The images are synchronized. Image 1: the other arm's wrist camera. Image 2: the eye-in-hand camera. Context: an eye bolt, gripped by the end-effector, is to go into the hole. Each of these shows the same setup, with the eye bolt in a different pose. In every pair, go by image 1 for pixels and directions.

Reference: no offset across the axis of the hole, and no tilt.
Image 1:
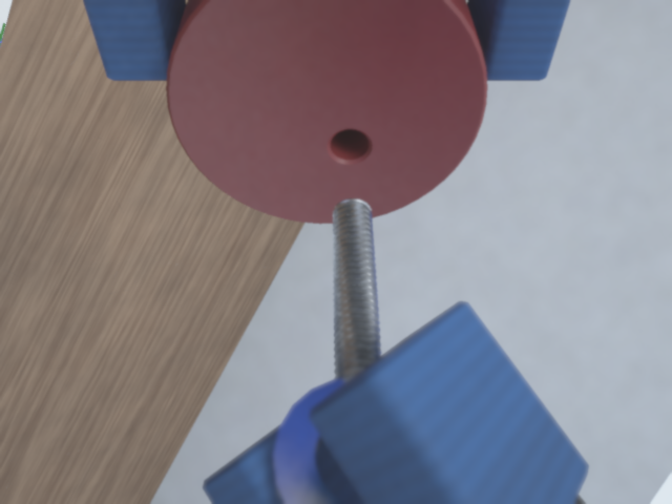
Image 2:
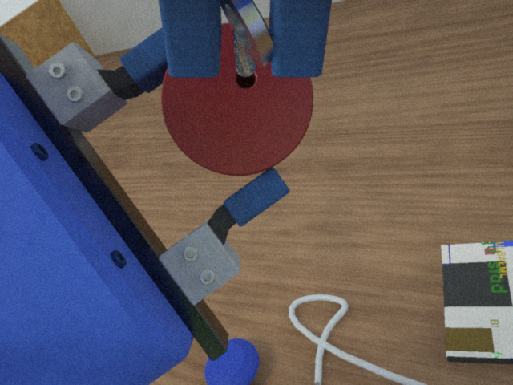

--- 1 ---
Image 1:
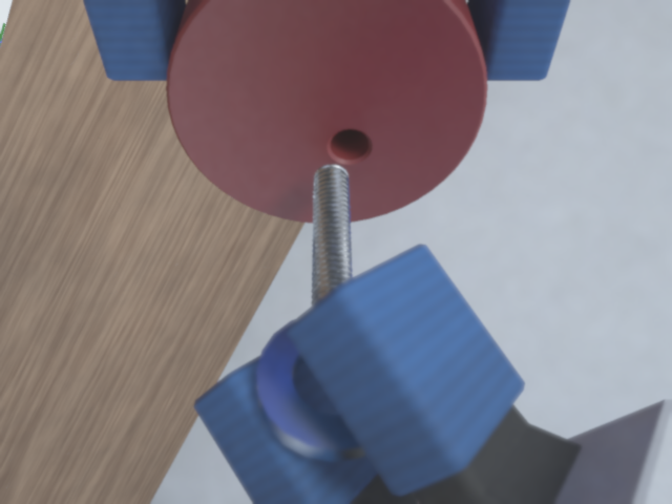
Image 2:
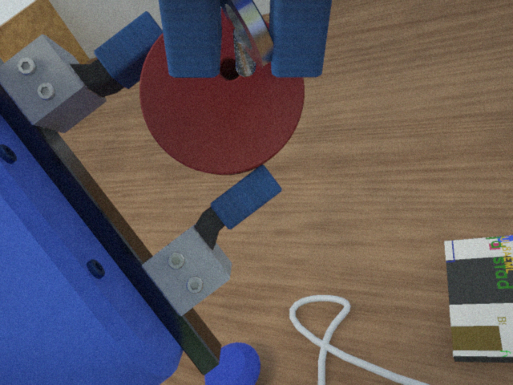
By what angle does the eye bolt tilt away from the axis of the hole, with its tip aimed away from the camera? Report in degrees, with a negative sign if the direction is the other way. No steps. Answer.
0.0

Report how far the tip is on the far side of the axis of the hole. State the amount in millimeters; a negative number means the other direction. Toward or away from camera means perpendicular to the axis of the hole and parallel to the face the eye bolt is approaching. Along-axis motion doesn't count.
2.9
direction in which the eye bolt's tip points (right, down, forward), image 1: [0.00, -0.76, 0.66]
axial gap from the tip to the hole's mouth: 2.9 mm

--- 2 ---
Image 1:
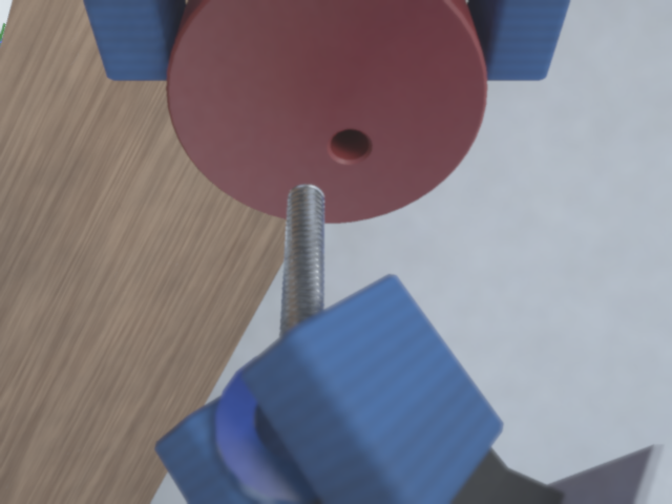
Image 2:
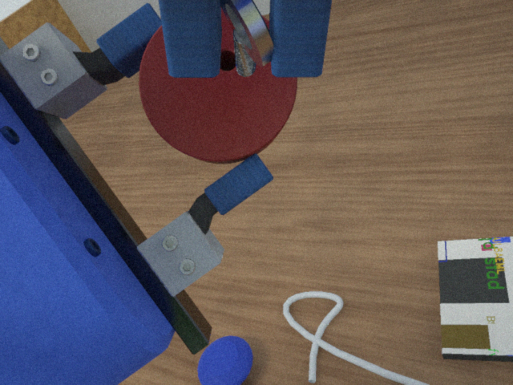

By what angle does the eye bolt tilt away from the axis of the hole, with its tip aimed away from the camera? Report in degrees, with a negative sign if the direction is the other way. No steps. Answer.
0.0

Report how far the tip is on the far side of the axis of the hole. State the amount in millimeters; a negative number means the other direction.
1.9
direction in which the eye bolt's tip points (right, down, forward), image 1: [0.00, -0.76, 0.66]
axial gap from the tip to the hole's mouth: 8.0 mm

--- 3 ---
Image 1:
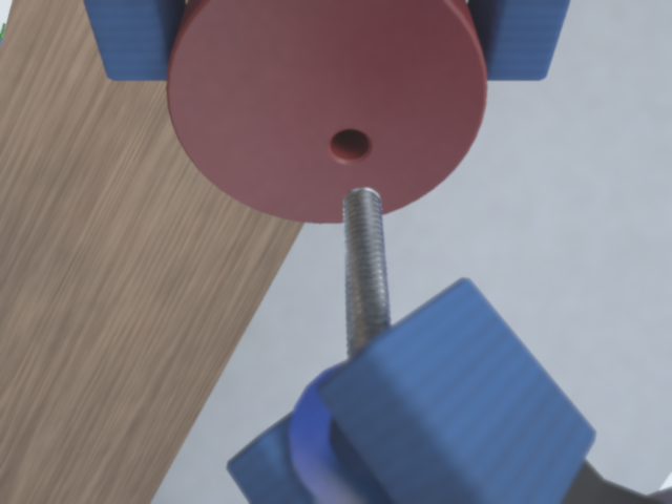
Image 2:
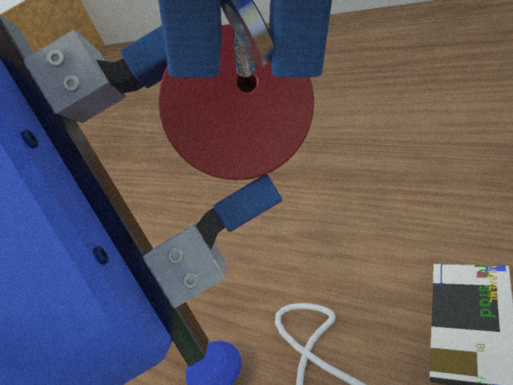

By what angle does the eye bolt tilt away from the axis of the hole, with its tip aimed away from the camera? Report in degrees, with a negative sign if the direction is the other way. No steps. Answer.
0.0

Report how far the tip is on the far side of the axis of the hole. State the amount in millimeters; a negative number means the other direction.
0.6
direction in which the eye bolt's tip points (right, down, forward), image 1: [0.00, -0.76, 0.66]
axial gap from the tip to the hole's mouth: 10.2 mm

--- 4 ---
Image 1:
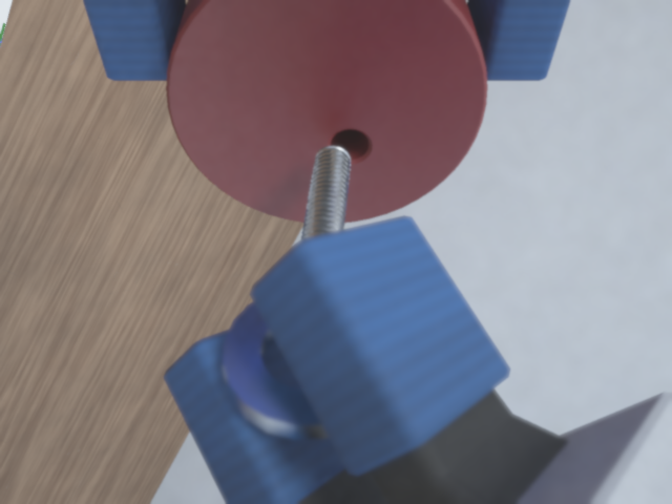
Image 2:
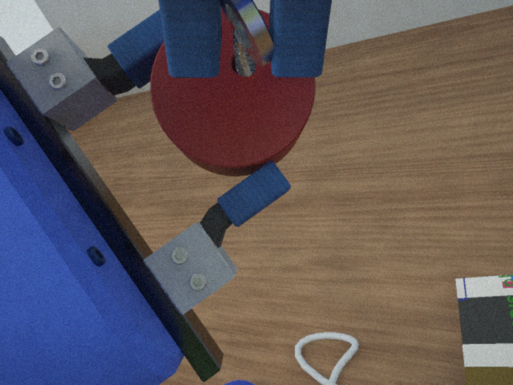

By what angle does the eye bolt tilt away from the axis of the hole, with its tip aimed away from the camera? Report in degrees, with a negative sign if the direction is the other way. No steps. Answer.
3.0

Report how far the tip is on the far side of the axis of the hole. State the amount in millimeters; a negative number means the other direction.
-0.5
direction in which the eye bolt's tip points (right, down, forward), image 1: [0.09, -0.72, 0.69]
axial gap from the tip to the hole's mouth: 3.1 mm
